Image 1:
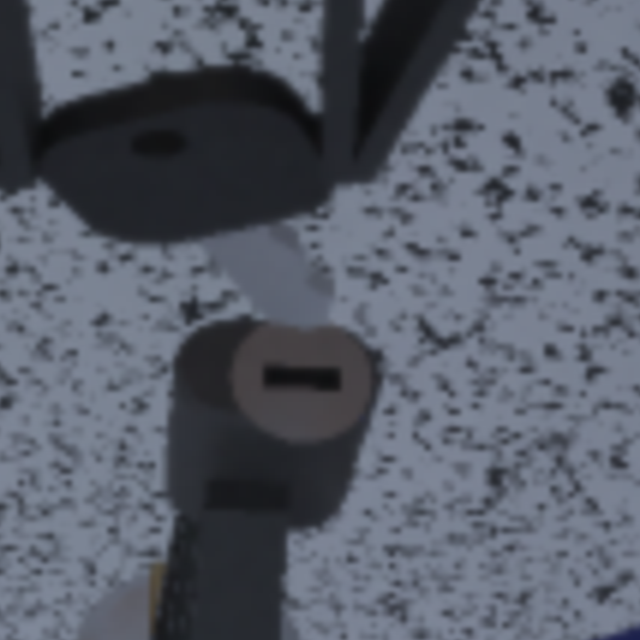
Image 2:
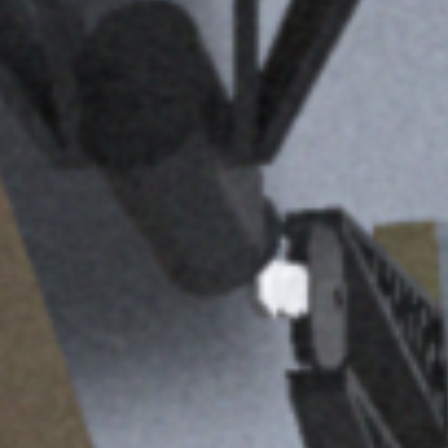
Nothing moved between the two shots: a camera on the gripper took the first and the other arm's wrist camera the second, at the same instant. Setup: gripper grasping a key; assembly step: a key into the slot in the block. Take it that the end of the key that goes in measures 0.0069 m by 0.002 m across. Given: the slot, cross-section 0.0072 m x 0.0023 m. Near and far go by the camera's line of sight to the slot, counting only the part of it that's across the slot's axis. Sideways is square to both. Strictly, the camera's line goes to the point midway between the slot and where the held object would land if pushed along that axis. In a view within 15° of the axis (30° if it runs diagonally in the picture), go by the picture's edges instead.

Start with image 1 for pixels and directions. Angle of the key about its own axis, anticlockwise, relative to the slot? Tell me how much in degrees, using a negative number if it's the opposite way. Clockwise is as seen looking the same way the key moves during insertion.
5
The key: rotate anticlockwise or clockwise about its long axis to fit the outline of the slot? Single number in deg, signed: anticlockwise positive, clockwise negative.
-5
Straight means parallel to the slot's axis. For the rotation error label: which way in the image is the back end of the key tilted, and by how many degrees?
Left, 22°
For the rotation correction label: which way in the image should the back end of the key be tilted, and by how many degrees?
Right, 22°
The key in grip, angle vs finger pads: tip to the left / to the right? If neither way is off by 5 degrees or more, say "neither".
right
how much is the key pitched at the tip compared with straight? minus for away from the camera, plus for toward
-10°
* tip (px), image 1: (317, 316)
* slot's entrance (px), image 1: (302, 378)
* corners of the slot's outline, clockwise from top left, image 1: (262, 364), (341, 369), (341, 391), (262, 387)
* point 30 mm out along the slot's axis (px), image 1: (341, 214)
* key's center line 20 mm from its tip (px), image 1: (238, 220)
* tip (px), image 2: (252, 289)
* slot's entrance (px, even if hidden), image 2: (222, 237)
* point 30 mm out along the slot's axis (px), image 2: (283, 350)
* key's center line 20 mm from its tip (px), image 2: (297, 295)
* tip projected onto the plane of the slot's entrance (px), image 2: (223, 237)
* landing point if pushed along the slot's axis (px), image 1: (302, 379)
